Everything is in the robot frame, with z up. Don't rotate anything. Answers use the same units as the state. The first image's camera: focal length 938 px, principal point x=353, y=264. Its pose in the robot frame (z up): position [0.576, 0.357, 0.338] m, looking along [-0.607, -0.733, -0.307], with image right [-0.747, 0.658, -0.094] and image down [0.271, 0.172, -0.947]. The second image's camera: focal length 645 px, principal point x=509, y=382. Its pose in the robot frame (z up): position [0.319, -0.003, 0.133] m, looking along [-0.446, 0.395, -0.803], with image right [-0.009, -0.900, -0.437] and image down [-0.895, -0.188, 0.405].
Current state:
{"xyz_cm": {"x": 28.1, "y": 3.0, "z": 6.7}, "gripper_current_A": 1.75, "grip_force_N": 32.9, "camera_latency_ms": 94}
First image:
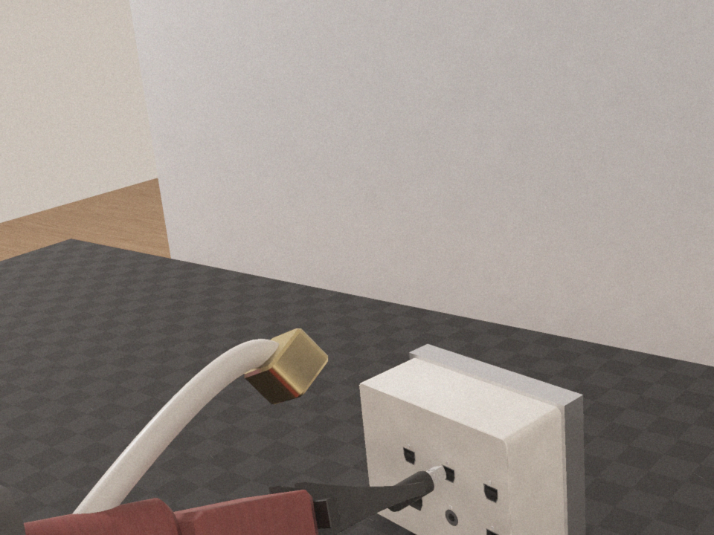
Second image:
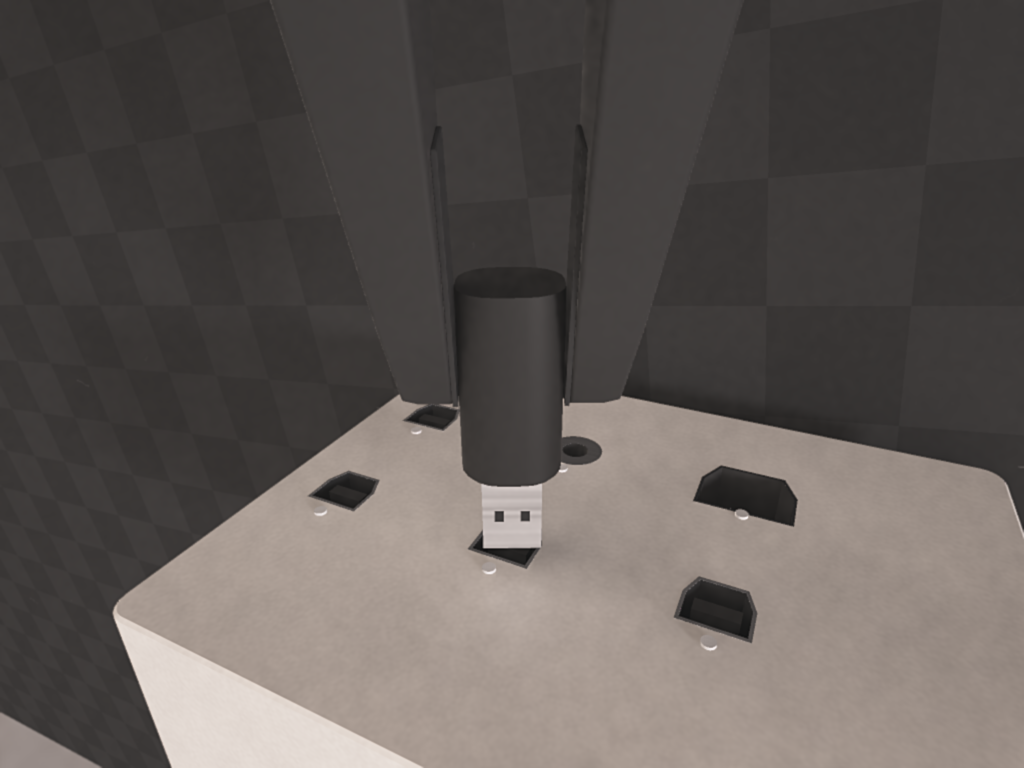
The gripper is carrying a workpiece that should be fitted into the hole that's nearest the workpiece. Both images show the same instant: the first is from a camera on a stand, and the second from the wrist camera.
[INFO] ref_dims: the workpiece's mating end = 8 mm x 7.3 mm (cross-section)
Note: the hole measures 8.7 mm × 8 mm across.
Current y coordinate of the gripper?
3.0
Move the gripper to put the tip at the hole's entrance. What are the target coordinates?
{"x": 27.7, "y": 3.2, "z": 6.5}
